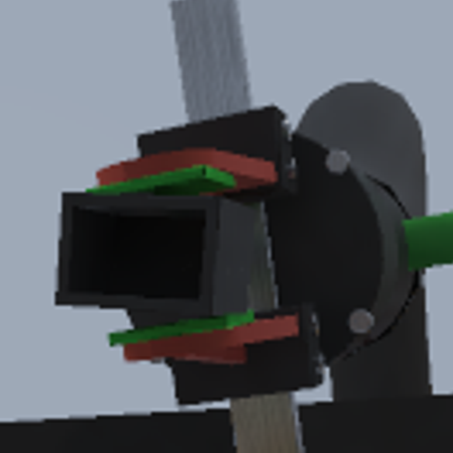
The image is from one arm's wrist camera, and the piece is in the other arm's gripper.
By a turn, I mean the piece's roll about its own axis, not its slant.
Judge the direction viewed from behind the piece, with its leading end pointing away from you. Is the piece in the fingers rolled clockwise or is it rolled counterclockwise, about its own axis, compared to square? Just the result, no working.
Counterclockwise
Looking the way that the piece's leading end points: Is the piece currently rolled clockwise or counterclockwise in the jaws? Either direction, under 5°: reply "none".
Counterclockwise
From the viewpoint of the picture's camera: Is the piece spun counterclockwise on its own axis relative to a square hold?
No
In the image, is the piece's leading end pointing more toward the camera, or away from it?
Toward
